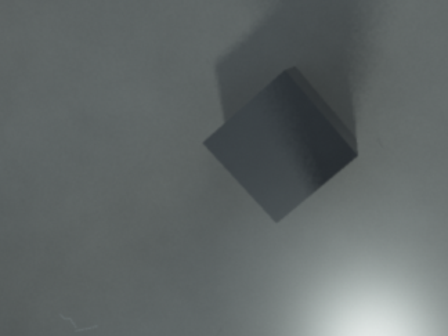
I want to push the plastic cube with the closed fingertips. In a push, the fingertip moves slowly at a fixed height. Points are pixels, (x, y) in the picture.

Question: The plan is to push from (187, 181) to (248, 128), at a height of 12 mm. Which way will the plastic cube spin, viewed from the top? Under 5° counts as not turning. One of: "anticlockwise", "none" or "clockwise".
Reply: clockwise
